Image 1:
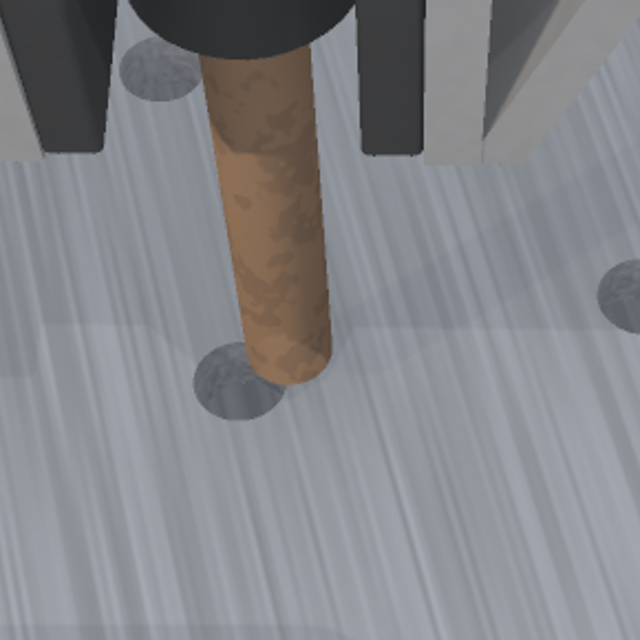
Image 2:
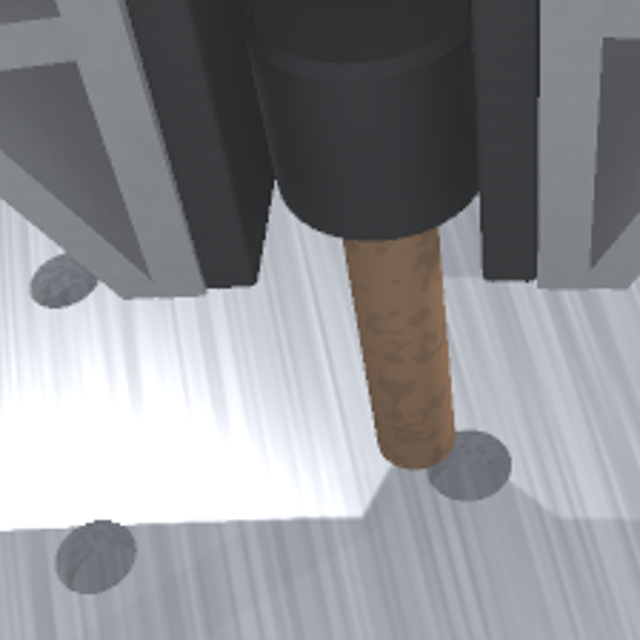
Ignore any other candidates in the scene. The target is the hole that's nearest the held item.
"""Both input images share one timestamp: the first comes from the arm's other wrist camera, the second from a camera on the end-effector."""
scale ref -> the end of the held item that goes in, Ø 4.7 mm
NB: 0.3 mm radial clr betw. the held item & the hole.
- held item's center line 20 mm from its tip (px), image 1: (253, 44)

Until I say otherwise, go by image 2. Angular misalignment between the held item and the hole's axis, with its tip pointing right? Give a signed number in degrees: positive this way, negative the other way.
0
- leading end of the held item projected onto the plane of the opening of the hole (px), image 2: (419, 463)
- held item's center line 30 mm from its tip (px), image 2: (369, 66)
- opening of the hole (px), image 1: (240, 381)
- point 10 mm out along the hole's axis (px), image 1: (218, 255)
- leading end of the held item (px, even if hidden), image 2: (416, 441)
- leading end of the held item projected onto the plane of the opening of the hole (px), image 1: (293, 383)

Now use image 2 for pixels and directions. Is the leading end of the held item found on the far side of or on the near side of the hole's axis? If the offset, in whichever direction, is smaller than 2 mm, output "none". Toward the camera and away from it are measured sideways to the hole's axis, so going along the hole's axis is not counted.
none
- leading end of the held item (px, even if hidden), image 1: (290, 353)

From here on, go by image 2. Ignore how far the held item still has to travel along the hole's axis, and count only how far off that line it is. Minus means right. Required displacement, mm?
-3.0 mm

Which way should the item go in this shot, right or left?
It should go right.
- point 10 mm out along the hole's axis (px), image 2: (462, 370)
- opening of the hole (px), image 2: (468, 465)
